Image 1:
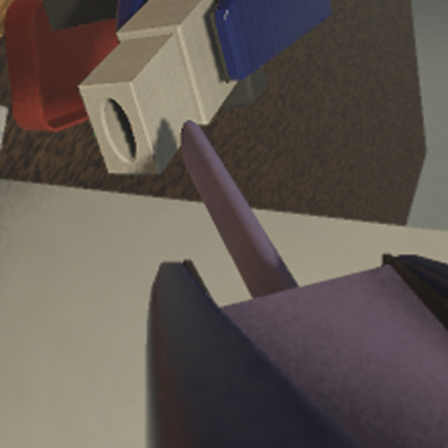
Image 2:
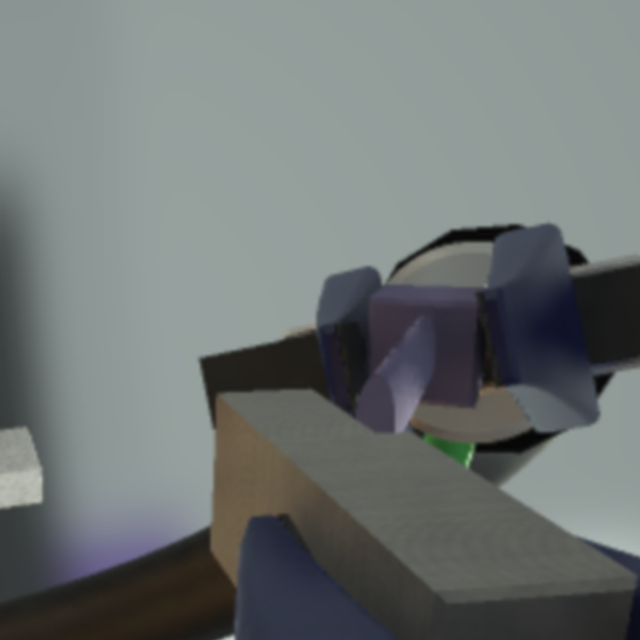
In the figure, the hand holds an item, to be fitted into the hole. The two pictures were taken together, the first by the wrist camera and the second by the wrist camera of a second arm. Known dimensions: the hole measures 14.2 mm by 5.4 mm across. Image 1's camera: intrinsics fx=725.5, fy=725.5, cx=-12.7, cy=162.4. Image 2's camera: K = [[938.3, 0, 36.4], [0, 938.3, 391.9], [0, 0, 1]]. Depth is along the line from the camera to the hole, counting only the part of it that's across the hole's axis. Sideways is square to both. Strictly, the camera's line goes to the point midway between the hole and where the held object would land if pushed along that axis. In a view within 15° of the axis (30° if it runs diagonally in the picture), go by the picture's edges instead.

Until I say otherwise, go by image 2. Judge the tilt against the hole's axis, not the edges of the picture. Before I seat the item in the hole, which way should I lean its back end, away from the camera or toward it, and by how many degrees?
Toward the camera, by 29.5 degrees.
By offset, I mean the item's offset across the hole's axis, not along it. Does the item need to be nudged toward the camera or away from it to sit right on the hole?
Toward it
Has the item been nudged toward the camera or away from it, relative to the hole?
Away from it
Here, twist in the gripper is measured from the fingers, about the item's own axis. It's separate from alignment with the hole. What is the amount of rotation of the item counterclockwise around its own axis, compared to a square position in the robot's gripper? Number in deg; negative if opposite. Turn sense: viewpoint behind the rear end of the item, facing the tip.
15.9
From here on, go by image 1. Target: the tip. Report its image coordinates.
(196, 153)
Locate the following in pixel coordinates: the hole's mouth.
(118, 131)
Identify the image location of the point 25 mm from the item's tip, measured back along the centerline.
(232, 217)
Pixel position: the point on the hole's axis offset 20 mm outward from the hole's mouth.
(71, 188)
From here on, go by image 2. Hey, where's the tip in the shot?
(374, 426)
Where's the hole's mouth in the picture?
(258, 469)
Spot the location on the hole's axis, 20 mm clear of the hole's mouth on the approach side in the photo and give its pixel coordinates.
(211, 421)
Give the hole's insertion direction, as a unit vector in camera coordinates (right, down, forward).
[0.12, 0.28, -0.95]
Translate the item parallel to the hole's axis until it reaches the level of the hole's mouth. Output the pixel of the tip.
(381, 431)
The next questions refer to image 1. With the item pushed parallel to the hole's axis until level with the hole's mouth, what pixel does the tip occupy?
(200, 147)
